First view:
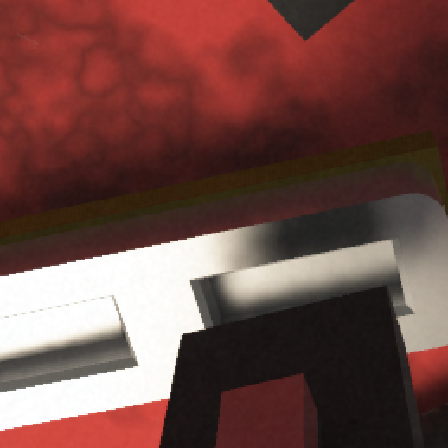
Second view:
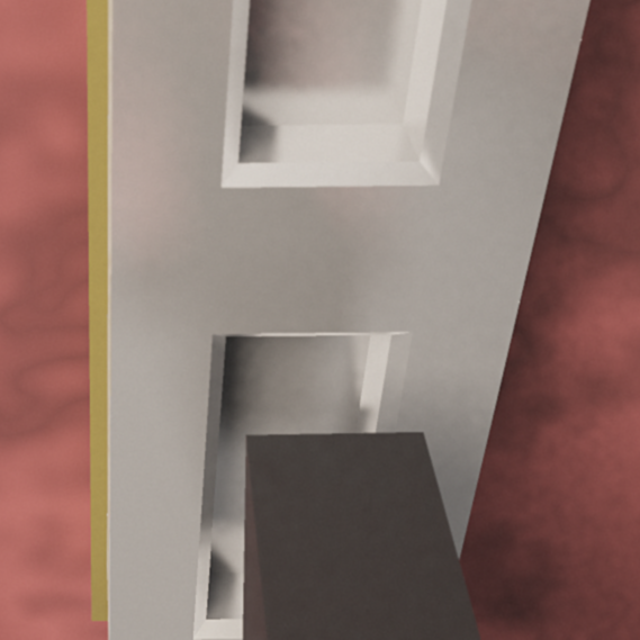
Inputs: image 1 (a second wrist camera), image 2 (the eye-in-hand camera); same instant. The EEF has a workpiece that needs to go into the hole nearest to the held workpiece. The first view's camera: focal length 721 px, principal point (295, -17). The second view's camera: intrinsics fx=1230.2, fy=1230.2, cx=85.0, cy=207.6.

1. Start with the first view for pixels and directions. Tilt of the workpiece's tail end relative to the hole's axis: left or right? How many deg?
right, 1 degree

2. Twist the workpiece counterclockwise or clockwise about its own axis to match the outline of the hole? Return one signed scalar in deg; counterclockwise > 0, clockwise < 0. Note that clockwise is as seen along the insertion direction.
-3

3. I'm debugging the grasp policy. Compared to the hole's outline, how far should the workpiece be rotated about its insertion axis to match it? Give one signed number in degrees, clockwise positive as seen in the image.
3°

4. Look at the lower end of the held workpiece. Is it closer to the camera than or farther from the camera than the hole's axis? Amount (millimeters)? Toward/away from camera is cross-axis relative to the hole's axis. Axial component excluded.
closer, 0.4 mm

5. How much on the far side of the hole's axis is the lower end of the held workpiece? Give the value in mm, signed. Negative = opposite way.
-0.4

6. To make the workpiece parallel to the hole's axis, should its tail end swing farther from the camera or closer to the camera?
closer
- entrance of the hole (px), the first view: (302, 296)
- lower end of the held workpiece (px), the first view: (293, 339)
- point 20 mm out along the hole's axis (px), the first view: (302, 379)
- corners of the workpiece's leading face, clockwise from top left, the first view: (181, 333), (386, 284), (405, 345), (206, 392)
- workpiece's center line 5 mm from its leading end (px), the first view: (293, 362)
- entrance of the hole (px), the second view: (292, 500)
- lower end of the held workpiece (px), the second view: (322, 590)
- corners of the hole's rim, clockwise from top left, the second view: (227, 346), (394, 344), (347, 629), (206, 630)
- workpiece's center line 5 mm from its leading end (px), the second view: (330, 638)
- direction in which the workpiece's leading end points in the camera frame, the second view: [0.04, -0.55, 0.83]
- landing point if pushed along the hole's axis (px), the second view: (301, 489)
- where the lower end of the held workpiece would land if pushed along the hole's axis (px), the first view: (294, 294)
